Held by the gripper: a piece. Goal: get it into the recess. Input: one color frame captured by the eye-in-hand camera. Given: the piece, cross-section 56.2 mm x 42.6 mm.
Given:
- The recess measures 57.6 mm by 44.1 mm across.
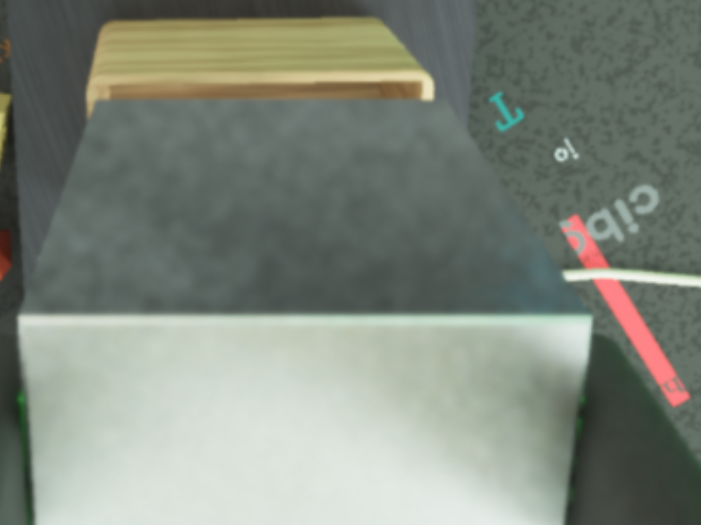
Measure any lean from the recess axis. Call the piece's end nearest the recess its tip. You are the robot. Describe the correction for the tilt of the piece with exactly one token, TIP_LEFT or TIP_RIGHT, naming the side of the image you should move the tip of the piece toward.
TIP_LEFT
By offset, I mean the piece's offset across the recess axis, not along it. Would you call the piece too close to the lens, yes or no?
Yes
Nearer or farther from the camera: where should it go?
farther
